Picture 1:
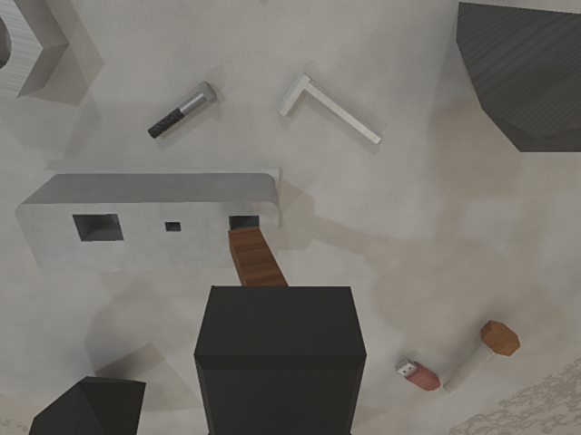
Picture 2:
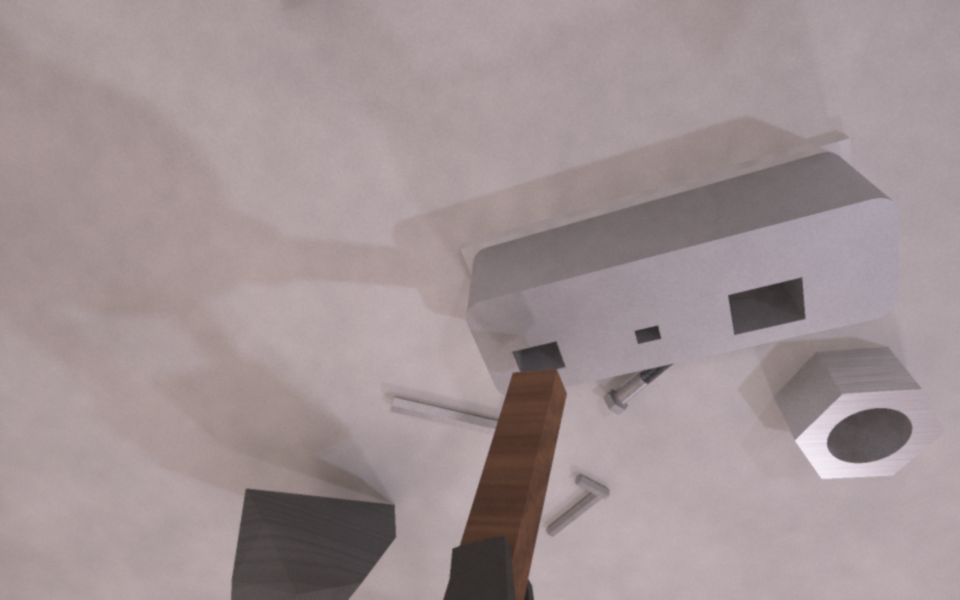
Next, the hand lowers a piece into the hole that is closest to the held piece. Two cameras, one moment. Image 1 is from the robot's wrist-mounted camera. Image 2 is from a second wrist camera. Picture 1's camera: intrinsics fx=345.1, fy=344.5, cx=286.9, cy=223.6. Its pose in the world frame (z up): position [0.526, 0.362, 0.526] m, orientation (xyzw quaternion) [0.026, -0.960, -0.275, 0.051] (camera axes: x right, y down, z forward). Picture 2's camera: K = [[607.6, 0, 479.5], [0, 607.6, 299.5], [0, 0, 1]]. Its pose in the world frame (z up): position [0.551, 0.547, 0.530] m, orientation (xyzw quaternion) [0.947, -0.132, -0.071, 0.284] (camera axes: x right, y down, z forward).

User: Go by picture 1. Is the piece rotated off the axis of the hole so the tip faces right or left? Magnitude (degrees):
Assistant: left, 13°
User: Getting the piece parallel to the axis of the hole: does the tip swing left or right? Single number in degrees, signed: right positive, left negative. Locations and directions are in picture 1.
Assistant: 13
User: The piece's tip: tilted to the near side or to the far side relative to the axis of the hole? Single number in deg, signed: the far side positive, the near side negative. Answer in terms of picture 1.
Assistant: 4
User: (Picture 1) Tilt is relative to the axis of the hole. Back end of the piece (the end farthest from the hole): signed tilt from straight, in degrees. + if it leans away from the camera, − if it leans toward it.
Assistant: -4°
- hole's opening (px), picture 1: (244, 225)
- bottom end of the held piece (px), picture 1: (243, 238)
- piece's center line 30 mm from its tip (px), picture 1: (262, 283)
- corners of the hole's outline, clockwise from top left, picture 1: (229, 216), (259, 215), (259, 234), (230, 234)
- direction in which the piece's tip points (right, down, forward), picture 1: [-0.31, -0.47, 0.82]
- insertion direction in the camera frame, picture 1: [-0.08, -0.53, 0.84]
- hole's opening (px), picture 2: (538, 360)
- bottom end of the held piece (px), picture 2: (539, 383)
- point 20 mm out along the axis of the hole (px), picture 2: (540, 411)
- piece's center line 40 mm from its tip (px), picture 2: (504, 519)
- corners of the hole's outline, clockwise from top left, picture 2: (511, 352), (556, 341), (565, 367), (522, 377)
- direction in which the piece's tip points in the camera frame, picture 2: [0.26, -0.64, 0.73]
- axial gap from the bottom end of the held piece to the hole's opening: 9 mm
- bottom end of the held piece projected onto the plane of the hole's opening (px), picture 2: (539, 360)
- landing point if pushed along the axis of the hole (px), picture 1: (244, 225)
